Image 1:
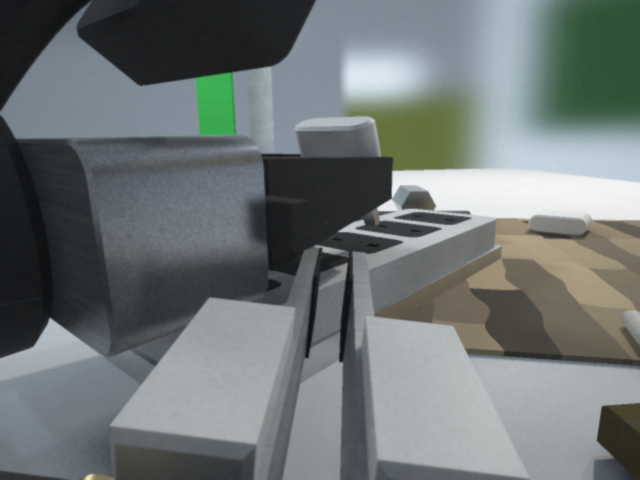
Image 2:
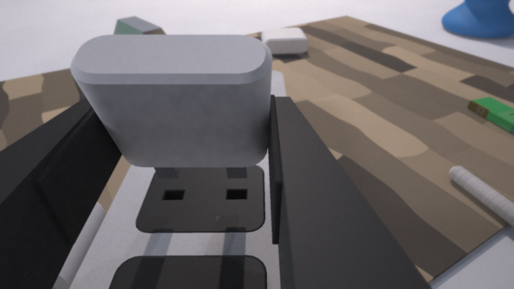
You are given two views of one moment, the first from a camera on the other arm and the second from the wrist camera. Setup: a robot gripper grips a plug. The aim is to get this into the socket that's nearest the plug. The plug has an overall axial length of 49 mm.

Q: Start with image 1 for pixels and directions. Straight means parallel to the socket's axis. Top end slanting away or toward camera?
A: toward
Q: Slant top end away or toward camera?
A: away
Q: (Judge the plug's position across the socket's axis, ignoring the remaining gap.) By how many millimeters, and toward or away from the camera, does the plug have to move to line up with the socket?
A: 2 mm away from the camera.
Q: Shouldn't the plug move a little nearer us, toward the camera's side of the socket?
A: No
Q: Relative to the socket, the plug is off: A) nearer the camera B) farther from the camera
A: A
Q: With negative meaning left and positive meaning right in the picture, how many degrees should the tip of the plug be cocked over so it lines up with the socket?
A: -11°
